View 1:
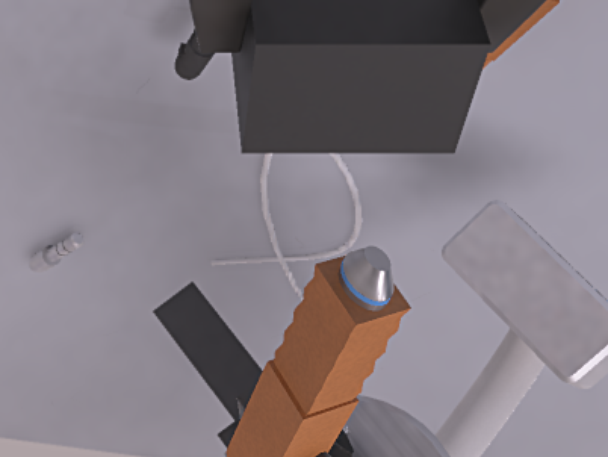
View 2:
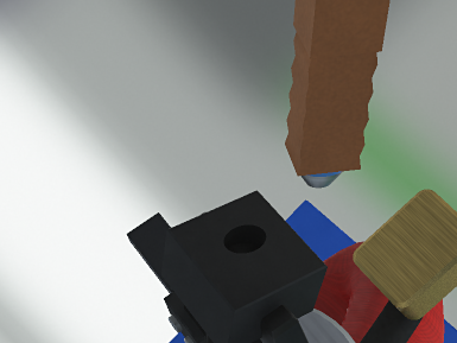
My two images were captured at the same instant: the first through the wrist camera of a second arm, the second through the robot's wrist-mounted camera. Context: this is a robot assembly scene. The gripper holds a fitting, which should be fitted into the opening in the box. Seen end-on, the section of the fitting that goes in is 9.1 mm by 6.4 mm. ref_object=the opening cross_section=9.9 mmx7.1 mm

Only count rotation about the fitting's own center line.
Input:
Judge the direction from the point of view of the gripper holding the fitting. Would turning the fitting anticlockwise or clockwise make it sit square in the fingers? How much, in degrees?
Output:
clockwise, 7°

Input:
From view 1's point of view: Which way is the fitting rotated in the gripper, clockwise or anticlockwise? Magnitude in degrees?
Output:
clockwise, 7°

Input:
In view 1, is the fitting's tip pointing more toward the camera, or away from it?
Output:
toward
